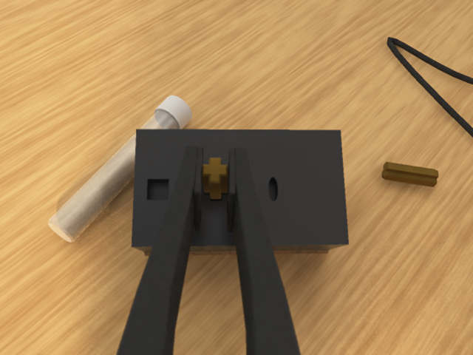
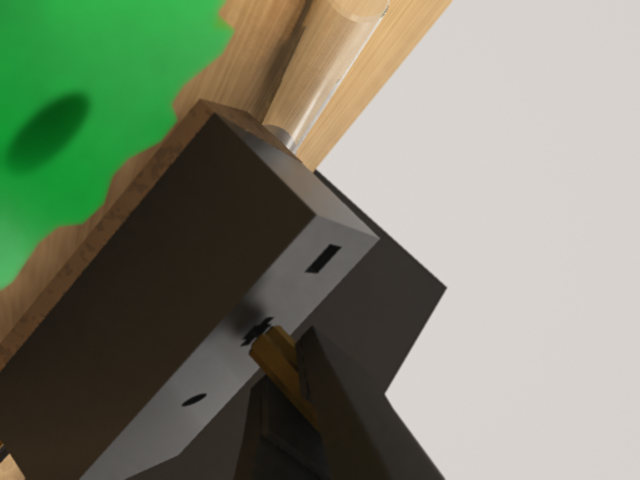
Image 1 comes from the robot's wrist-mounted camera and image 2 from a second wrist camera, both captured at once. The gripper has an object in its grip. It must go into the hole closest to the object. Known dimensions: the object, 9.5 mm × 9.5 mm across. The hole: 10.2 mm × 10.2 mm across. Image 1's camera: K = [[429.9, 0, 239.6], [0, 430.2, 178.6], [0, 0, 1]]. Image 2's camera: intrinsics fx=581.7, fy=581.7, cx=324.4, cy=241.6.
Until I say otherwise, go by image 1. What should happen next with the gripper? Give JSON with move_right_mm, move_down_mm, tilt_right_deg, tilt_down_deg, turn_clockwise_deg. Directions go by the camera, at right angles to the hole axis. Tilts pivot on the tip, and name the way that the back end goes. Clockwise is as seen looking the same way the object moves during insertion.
{"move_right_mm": 0.0, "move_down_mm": 0.0, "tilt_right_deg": 1, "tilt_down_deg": 1, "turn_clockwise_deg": -2}
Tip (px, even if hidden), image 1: [216, 188]
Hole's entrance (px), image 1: [216, 189]
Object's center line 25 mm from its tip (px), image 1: [215, 172]
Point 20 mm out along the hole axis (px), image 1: [216, 178]
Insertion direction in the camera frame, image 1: [-0.06, 0.23, 0.97]
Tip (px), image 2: [262, 337]
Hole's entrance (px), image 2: [257, 331]
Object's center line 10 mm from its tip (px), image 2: [289, 367]
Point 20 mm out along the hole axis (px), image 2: [310, 392]
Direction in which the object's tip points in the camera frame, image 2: [-0.69, -0.67, 0.28]
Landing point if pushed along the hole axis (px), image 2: [257, 331]
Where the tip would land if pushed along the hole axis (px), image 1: [216, 189]
